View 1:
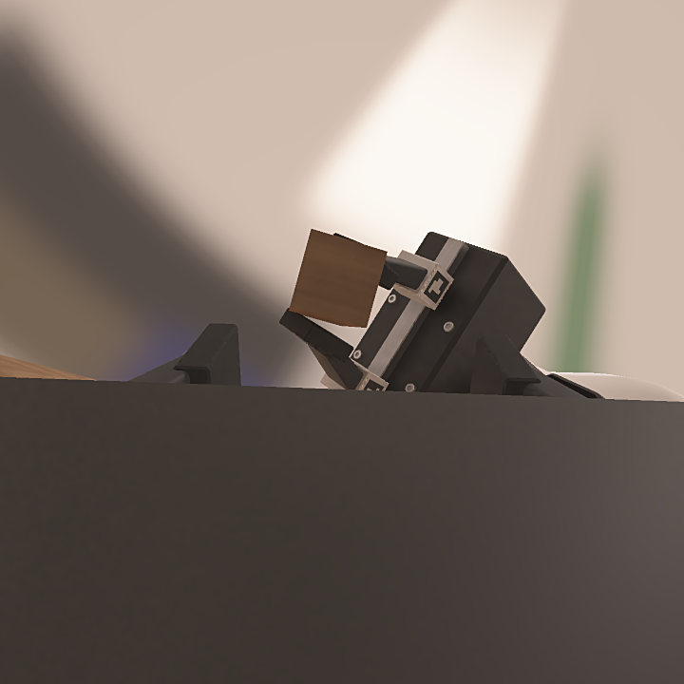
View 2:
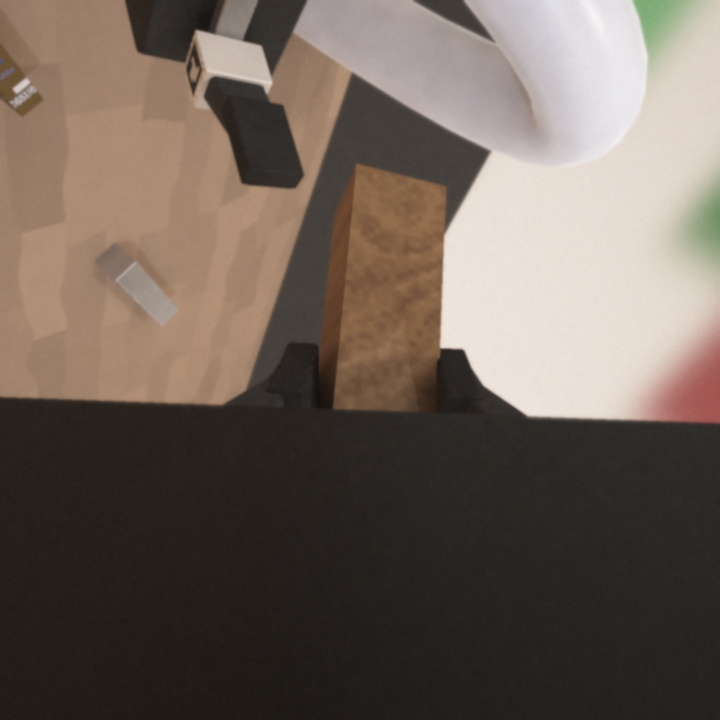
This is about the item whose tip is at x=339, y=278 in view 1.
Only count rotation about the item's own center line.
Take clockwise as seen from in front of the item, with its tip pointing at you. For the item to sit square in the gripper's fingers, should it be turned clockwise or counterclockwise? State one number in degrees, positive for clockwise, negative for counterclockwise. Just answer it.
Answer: 16
